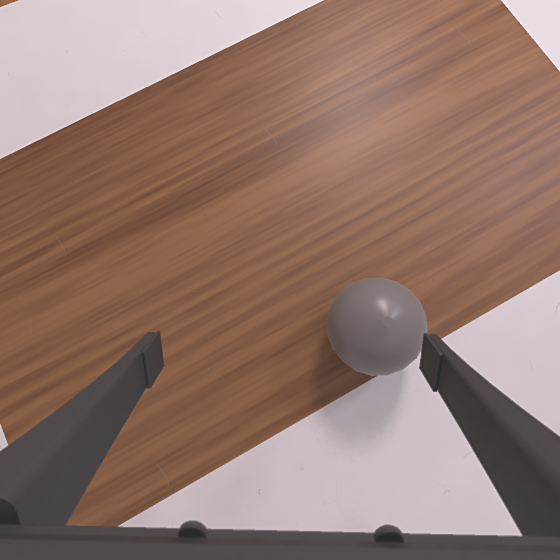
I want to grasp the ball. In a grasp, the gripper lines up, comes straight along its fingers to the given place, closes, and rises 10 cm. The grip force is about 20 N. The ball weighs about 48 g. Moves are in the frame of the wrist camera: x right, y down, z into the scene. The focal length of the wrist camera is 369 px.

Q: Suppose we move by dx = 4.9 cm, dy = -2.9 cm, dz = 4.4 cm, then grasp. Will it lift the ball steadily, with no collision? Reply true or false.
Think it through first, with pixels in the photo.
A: Open fingertips: [283, 277] and [483, 277]
Their height above the table: 4.4 cm
Way in: clear.
The fingers overlap it by 1.2 cm from their tips.
They meet a corner or a slope.
That's too steep for friction to hold.
Answer: false

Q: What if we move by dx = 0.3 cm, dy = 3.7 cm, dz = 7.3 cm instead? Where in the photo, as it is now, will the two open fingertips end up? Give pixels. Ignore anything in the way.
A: [206, 387] and [379, 389]

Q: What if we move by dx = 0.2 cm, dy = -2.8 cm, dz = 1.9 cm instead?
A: [180, 279] and [409, 279]

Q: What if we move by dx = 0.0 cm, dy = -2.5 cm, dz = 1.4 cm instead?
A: [172, 284] and [408, 285]

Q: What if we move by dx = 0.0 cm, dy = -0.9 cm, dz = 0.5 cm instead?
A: [166, 324] and [416, 326]
